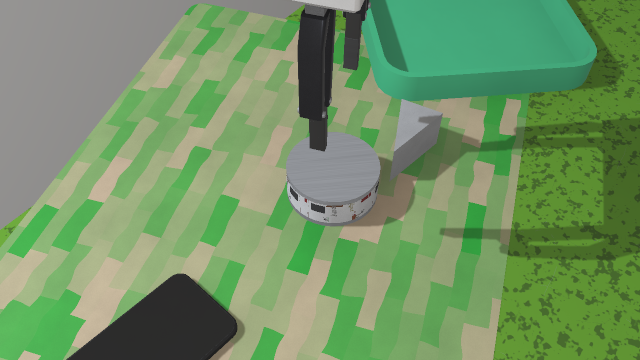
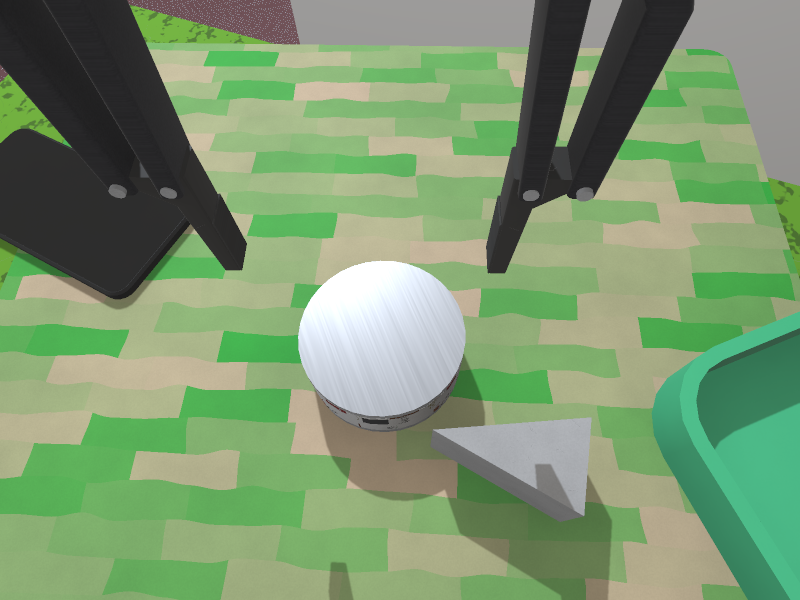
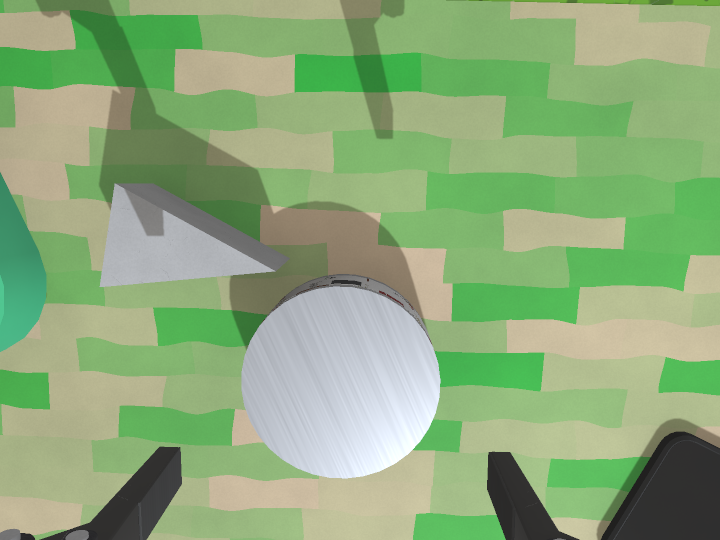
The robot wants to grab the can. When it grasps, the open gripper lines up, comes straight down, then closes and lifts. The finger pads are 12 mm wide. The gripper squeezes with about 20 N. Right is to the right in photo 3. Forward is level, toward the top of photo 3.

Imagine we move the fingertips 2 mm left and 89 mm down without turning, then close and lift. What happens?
It's held firmly, and lifts cleanly.

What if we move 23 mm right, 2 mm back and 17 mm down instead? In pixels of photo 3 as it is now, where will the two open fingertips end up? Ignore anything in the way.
(268, 448) and (549, 452)

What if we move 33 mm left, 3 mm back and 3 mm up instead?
(68, 476) and (375, 481)
